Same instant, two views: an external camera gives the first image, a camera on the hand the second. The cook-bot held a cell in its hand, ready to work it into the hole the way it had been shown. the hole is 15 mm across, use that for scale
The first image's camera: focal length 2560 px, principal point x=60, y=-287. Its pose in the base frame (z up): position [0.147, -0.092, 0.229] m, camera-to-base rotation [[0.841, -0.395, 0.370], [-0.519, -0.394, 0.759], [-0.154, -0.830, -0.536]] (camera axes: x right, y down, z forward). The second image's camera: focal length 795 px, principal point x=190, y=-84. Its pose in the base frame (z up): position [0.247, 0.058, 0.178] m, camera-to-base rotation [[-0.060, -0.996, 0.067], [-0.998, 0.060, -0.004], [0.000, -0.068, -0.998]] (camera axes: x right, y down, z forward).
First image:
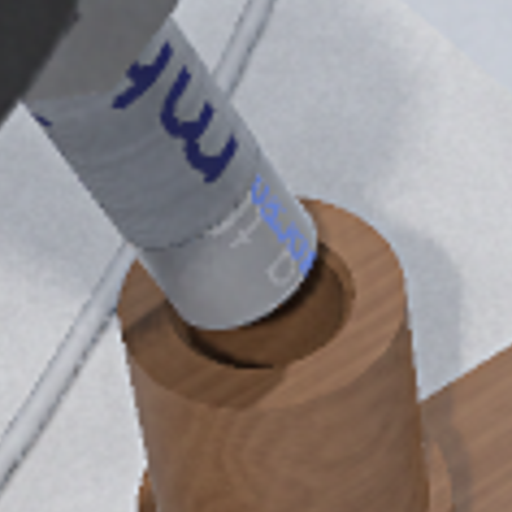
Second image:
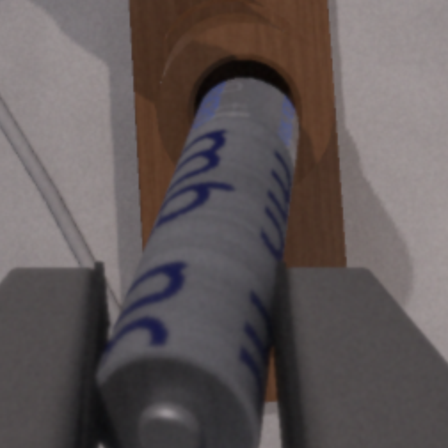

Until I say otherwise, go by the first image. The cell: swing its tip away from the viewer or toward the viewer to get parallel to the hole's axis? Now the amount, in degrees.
Away, 3°
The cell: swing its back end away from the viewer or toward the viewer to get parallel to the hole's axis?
Toward
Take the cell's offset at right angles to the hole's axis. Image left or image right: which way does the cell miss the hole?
Image left
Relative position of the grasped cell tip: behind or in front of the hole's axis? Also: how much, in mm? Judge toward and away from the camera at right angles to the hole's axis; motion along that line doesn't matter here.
In front, 0.5 mm
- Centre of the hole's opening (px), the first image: x=260, y=297
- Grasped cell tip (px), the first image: x=245, y=267
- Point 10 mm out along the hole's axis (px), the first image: x=247, y=216
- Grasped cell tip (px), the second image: x=247, y=124
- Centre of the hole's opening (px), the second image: x=245, y=111
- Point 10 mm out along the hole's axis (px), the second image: x=250, y=124
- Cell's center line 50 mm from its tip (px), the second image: x=171, y=425
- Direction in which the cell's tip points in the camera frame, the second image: [0.19, -0.24, 0.95]
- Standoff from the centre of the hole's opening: 4.5 mm
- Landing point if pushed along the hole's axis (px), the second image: x=245, y=118
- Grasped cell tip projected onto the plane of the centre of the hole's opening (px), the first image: x=251, y=303
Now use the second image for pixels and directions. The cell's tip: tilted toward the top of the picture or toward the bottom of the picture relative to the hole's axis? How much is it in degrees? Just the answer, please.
Up, 17°
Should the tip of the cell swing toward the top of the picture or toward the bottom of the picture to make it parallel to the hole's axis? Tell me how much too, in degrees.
Down, 17°
